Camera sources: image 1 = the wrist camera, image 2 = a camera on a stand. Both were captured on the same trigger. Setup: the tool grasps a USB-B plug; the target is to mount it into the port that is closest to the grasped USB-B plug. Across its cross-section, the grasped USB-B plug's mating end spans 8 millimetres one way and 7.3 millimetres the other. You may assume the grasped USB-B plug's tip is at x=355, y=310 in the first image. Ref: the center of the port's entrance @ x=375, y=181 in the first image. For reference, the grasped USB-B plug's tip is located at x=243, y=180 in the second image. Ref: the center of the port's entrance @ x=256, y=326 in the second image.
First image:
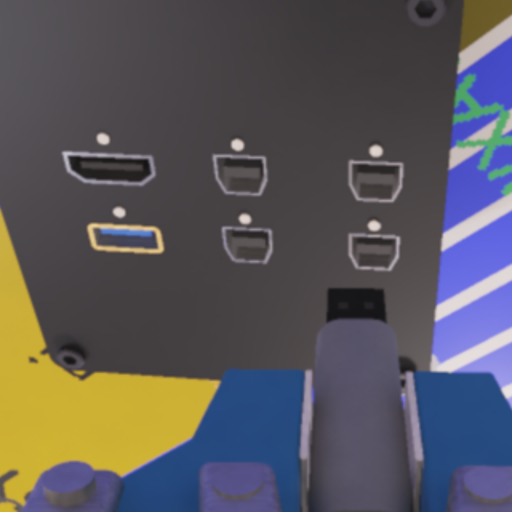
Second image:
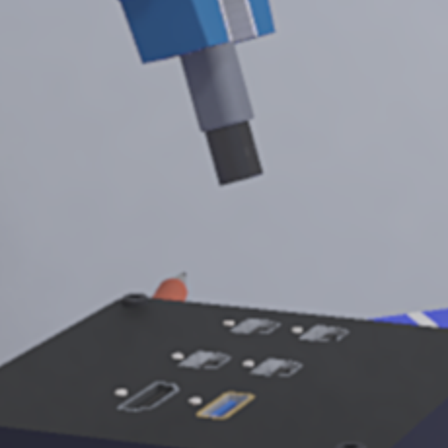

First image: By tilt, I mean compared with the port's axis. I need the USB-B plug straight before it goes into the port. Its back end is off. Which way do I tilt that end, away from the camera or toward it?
Away from the camera.

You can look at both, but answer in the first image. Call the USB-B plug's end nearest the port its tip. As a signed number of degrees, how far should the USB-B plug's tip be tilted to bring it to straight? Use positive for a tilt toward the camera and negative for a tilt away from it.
+18°

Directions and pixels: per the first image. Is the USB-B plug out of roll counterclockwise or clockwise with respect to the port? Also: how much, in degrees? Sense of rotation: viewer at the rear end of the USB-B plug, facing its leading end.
0°

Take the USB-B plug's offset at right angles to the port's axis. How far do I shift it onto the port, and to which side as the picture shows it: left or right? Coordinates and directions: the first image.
0.9 mm to the right

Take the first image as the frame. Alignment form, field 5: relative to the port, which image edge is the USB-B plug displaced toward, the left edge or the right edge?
Left edge

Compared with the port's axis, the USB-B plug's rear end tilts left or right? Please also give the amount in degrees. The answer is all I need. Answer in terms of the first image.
right, 4°

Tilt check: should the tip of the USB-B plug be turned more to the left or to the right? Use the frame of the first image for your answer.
right

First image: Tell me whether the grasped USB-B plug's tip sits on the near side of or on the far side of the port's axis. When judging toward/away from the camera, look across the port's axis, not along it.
near side

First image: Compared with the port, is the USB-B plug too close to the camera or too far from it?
Too close

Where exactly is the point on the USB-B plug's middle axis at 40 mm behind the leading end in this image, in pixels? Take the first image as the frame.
x=359, y=485

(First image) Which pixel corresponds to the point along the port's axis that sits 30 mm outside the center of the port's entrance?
x=362, y=304

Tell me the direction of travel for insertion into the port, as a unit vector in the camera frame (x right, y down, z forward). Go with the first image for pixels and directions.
[0.11, -0.68, 0.72]

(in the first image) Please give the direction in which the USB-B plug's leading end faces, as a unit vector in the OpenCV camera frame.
[0.03, -0.43, 0.90]

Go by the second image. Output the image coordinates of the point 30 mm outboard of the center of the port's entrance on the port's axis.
x=252, y=193

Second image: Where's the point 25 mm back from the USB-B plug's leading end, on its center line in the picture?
x=211, y=66

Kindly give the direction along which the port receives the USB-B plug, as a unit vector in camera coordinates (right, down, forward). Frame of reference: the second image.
[-0.01, 0.97, 0.23]

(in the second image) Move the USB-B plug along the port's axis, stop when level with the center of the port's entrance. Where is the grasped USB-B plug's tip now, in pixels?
x=247, y=327

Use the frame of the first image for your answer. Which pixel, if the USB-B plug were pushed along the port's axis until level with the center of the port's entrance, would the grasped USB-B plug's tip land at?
x=371, y=173
